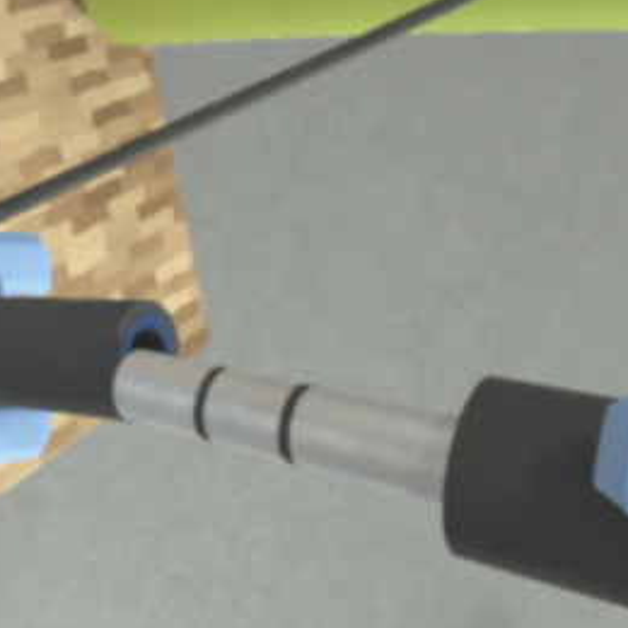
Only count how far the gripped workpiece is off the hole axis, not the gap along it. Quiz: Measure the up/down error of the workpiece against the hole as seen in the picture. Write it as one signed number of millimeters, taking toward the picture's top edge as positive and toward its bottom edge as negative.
-2.1 mm
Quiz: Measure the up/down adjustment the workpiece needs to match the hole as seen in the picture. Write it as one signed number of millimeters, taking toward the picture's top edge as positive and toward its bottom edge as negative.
+2.1 mm
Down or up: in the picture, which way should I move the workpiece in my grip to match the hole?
up
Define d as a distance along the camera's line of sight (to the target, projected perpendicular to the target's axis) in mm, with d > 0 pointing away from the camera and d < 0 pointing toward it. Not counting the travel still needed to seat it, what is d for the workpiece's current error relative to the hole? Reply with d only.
-5.3
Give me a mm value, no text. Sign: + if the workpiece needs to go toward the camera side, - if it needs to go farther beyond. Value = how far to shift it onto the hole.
-5.3
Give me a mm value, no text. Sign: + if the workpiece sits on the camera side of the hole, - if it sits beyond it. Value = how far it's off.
5.3
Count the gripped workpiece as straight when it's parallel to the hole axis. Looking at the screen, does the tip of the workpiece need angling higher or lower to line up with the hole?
Lower
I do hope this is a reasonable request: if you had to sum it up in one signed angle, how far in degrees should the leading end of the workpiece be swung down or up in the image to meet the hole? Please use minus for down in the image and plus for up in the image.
-7°
